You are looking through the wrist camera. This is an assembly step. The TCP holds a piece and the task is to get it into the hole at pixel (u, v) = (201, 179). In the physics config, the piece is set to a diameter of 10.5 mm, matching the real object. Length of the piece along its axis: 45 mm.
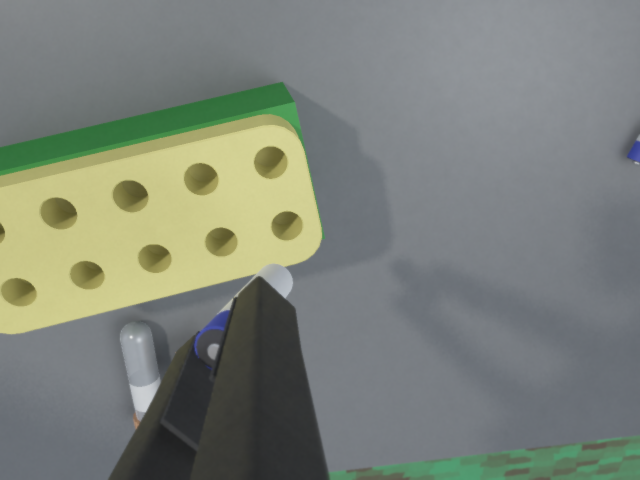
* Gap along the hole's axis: 34.1 mm
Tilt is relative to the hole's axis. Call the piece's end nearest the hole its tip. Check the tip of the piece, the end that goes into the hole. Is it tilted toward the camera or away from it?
Away from it
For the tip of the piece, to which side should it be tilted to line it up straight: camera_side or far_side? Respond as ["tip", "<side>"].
["tip", "camera_side"]
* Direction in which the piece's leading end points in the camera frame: [0.18, -0.26, 0.95]
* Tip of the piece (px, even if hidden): [275, 280]
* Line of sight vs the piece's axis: 25.2°
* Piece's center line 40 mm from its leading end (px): [224, 341]
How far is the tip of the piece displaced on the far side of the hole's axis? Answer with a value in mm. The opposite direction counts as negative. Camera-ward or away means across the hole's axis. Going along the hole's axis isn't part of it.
19.1
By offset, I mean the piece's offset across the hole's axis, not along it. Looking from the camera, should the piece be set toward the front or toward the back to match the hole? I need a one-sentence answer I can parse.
It should be set toward the front.
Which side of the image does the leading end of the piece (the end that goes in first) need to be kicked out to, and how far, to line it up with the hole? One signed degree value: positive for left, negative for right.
20.0°
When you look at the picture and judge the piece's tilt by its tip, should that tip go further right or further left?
The tip should go further left.
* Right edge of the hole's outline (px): [218, 180]
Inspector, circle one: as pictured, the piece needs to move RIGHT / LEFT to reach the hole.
Left
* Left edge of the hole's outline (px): [183, 179]
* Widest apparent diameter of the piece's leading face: 35 px
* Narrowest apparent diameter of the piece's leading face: 32 px
